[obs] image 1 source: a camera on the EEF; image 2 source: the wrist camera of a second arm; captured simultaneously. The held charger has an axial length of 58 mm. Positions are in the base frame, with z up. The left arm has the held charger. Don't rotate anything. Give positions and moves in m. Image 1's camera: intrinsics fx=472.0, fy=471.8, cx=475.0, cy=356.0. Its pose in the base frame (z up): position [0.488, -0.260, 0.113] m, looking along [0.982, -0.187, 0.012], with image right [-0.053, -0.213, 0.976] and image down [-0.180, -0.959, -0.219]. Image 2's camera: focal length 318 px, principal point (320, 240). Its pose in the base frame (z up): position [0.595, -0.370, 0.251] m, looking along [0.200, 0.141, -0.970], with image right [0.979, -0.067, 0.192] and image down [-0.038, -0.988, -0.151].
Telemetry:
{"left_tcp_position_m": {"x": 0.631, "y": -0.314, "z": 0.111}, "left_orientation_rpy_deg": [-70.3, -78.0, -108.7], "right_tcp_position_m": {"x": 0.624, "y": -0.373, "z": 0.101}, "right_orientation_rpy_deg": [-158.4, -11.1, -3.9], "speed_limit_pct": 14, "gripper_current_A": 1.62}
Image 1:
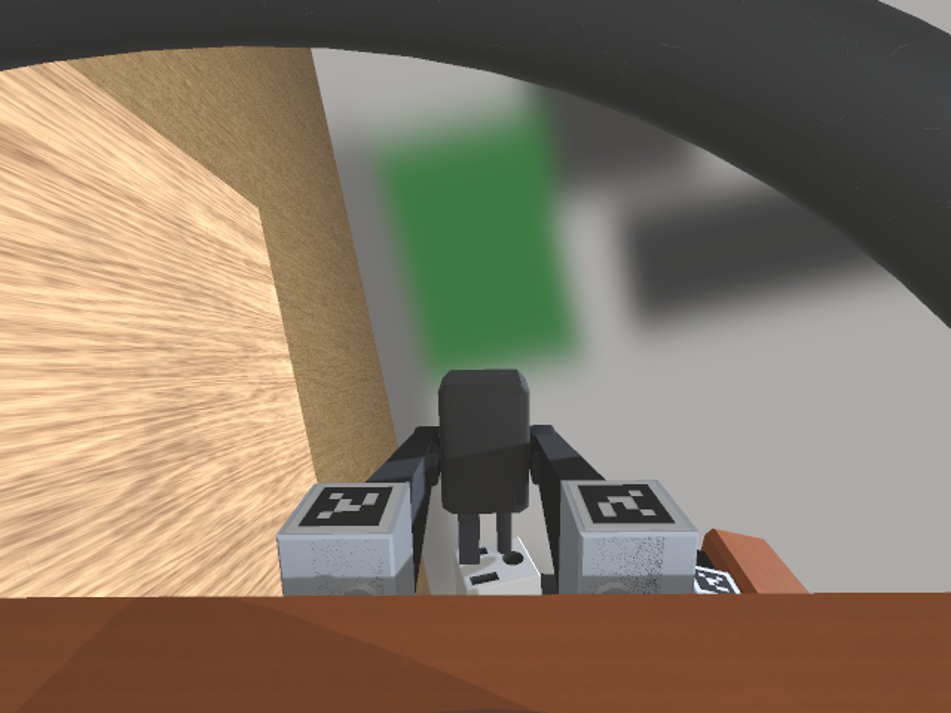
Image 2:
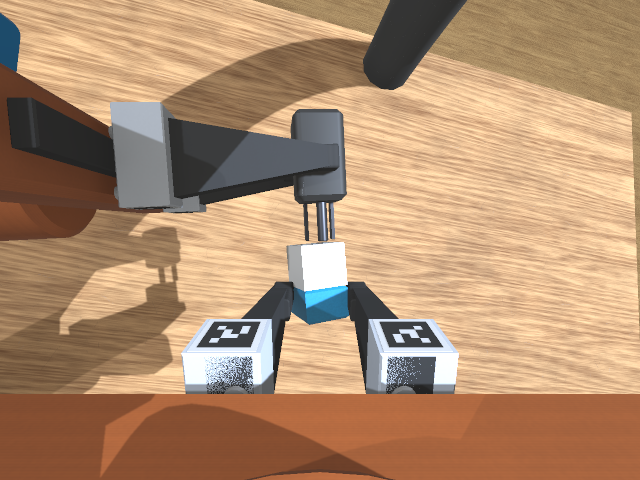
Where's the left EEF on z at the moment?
0.111
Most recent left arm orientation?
[-70.3, -78.0, -108.7]
